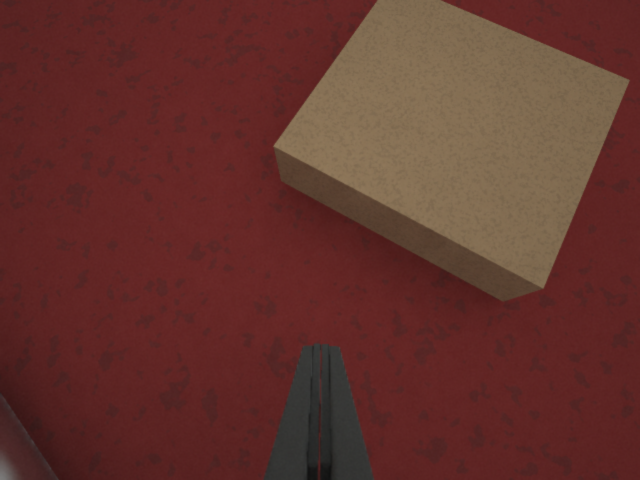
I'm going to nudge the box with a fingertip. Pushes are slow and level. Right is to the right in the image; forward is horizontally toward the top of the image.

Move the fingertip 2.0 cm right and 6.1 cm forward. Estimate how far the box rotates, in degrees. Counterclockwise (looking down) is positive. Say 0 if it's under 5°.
-16

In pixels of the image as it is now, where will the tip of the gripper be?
(390, 134)

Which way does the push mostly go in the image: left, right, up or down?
up

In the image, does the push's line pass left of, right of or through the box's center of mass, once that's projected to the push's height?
Left of it
